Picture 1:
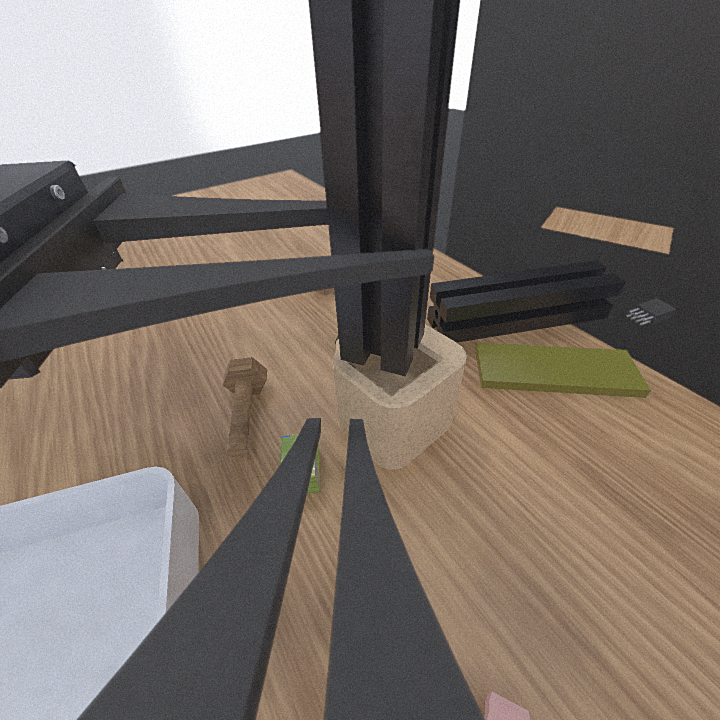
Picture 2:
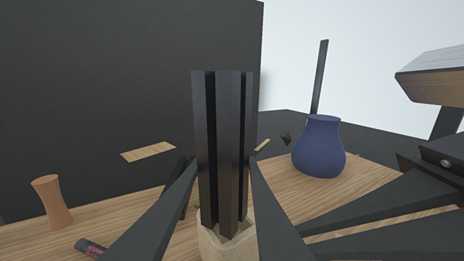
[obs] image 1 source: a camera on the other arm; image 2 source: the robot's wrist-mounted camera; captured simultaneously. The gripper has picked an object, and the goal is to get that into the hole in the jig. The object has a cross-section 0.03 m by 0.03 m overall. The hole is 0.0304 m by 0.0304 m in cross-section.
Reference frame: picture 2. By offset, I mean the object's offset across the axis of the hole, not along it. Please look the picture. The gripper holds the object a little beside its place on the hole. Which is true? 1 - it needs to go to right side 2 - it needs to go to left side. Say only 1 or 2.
1
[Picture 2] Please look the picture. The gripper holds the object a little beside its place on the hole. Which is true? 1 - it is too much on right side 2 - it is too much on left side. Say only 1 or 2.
2
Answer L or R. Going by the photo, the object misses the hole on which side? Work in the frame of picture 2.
L
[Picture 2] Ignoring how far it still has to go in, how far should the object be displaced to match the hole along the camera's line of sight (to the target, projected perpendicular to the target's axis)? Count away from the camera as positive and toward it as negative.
+3.1 mm
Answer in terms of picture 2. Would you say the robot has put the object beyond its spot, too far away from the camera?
No
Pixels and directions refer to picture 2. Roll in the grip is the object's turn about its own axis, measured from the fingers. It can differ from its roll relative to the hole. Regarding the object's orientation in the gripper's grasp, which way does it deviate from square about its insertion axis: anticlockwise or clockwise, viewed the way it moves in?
Clockwise
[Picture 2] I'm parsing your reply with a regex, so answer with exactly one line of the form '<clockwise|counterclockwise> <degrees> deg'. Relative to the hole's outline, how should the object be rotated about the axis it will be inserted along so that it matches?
clockwise 27 deg
